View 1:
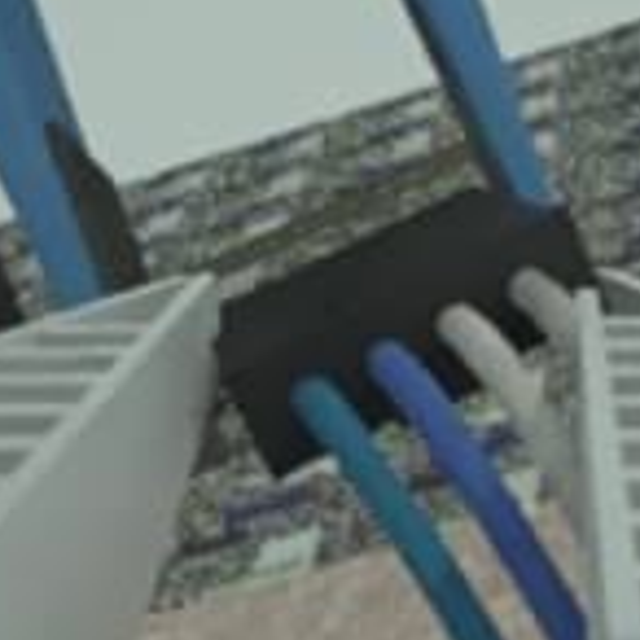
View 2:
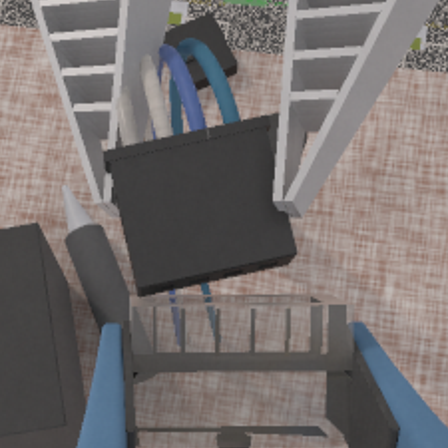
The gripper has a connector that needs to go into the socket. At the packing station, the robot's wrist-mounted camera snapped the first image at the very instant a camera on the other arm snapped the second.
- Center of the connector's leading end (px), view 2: (216, 276)
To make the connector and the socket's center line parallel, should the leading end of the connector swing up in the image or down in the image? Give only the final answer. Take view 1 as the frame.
Down
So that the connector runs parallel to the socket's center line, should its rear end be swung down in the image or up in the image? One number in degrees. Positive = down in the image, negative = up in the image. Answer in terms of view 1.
-9
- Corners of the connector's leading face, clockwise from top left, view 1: (193, 318), (472, 182), (510, 267), (236, 405)
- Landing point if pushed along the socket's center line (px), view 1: (360, 293)
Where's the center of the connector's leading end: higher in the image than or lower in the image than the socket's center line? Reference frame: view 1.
Higher
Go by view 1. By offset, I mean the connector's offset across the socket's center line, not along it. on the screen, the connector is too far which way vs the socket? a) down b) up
b
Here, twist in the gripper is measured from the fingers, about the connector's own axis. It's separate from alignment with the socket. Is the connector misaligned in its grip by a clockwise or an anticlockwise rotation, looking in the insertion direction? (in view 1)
Anticlockwise
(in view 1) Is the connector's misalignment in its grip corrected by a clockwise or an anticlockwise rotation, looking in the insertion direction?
Clockwise
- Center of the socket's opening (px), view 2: (235, 299)
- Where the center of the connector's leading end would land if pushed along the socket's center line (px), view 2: (215, 300)
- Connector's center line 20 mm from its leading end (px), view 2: (189, 165)
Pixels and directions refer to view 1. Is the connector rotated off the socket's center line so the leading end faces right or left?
Left
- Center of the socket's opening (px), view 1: (326, 309)
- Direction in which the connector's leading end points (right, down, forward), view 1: [-0.30, -0.15, 0.94]
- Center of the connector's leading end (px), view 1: (355, 292)
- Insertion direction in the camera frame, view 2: [0.01, 0.99, 0.15]
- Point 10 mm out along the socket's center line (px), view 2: (236, 240)
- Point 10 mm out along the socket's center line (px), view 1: (311, 309)
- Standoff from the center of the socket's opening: 3.9 mm
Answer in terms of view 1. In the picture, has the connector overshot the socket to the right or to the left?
It has overshot to the right.
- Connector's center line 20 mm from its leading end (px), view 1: (408, 332)
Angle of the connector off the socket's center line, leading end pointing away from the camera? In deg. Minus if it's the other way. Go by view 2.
-15
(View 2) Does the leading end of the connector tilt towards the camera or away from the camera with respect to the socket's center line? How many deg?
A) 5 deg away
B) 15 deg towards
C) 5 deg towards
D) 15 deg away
B
